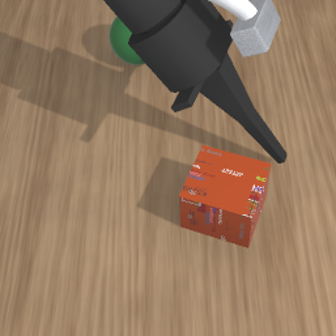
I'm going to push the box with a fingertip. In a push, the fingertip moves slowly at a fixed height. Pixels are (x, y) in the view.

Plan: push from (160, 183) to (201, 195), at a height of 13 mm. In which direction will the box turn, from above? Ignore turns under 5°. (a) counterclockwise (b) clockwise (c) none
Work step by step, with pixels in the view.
In the view, it goes mostly right.
The center of mass is at (225, 195). Projected to the push's height, it's at (224, 202).
The push's line passes through the center of mass.
Pushing right, through the center of mass, slides it with almost no turn.
Answer: c
